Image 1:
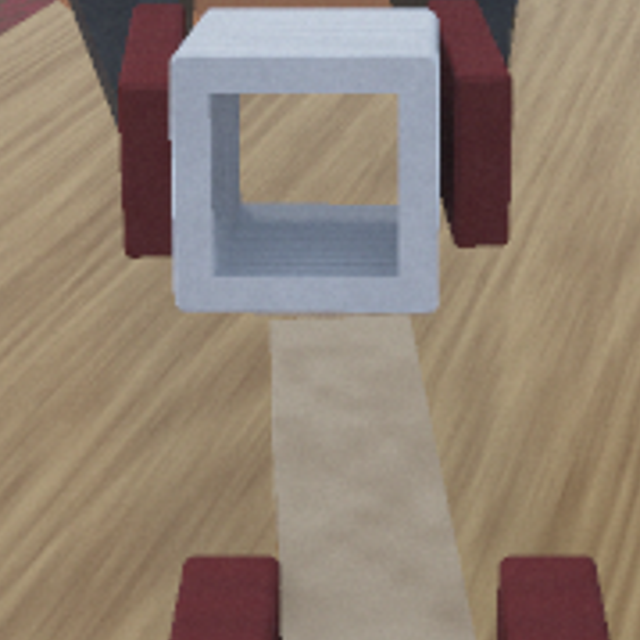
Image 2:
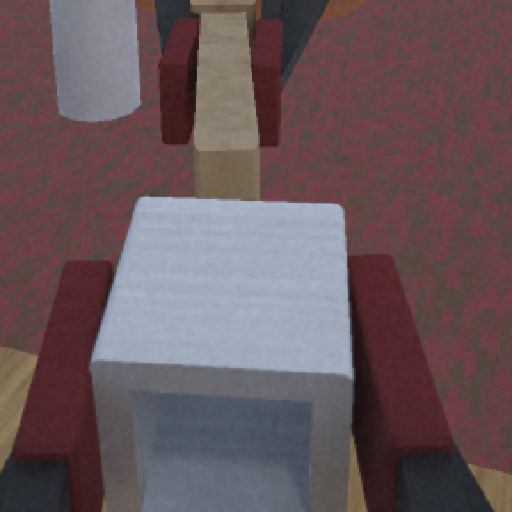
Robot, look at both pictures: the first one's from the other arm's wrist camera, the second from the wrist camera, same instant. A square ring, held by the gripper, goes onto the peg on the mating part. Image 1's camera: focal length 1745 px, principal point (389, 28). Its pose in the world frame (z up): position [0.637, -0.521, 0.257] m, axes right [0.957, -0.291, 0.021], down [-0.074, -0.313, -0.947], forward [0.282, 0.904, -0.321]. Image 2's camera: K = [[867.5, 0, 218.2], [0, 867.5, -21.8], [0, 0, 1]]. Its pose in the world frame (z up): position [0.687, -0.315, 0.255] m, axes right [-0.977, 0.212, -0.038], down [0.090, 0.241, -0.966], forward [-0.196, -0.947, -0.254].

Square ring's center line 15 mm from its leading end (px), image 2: (228, 395)
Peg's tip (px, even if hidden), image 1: (339, 374)
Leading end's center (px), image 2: (240, 279)
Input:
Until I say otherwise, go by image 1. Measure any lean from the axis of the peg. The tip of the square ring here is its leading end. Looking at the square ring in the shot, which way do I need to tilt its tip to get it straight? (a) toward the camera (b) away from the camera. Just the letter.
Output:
b
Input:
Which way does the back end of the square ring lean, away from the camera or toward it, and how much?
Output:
Away from the camera, 8 degrees.
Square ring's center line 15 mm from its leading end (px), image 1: (316, 141)
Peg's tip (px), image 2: (226, 175)
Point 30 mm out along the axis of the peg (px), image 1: (319, 196)
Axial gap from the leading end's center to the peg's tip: 27.0 mm
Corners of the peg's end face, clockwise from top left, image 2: (198, 151), (253, 150), (254, 198), (200, 199)
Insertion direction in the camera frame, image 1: [0.08, 0.30, -0.95]
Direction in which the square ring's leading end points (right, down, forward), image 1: [-0.02, 0.17, -0.98]
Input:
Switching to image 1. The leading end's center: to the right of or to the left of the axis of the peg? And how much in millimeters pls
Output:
1.1 mm left
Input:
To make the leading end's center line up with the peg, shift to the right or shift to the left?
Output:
Right
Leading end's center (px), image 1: (304, 186)
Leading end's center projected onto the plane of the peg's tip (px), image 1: (319, 344)
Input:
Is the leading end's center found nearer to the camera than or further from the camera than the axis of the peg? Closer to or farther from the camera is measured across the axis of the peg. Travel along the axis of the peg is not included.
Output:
Nearer
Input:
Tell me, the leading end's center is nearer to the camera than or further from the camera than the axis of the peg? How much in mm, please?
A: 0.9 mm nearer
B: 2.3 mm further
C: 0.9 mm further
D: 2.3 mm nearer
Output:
D
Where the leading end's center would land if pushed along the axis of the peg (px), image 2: (235, 160)
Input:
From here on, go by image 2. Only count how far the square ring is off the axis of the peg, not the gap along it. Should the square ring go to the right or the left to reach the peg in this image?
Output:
The left
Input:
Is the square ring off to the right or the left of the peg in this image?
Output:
The right
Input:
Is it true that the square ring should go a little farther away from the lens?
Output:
Yes
